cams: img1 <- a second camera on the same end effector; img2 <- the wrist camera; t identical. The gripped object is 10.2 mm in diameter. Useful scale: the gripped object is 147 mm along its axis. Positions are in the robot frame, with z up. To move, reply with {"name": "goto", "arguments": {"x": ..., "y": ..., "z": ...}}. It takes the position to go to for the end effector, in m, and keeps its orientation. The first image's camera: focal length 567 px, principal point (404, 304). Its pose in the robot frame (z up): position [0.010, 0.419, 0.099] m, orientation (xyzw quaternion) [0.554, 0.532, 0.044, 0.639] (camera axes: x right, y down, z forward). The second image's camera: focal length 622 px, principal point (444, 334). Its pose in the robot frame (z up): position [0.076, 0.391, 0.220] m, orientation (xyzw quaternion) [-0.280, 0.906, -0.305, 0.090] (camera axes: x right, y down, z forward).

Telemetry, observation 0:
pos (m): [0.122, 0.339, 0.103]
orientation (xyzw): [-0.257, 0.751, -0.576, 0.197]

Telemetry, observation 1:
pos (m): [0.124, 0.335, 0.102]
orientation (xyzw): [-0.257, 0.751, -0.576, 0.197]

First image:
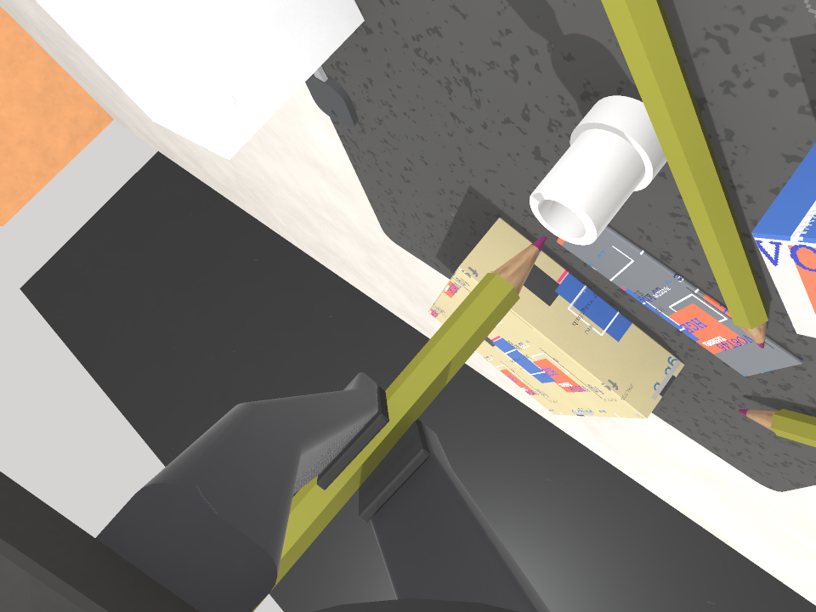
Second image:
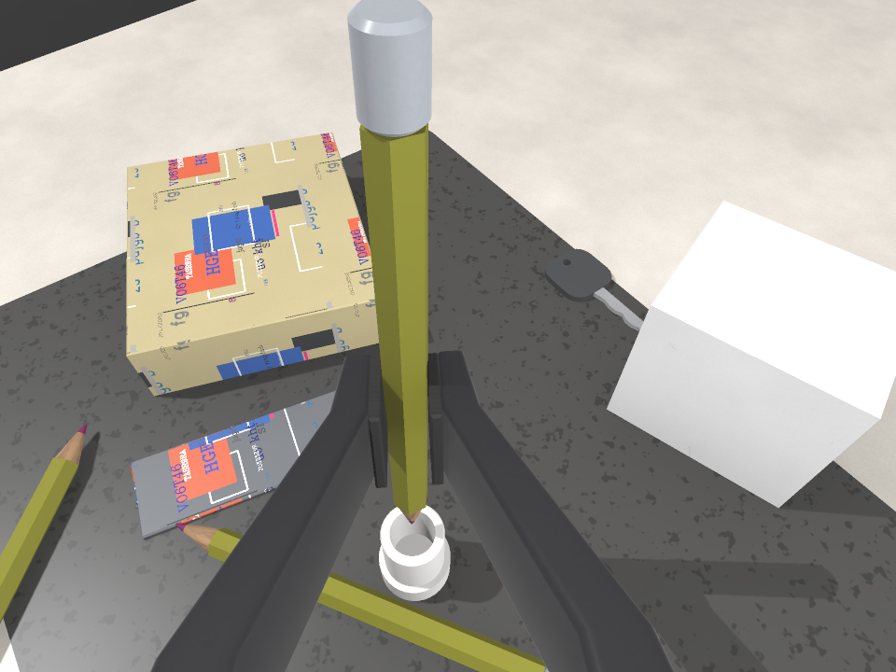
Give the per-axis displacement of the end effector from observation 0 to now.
[0.002, -0.004, -0.001]
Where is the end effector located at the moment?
[0.124, 0.335, 0.102]
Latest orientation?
[-0.257, 0.751, -0.576, 0.197]
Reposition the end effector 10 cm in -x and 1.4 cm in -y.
{"name": "goto", "arguments": {"x": 0.024, "y": 0.321, "z": 0.102}}
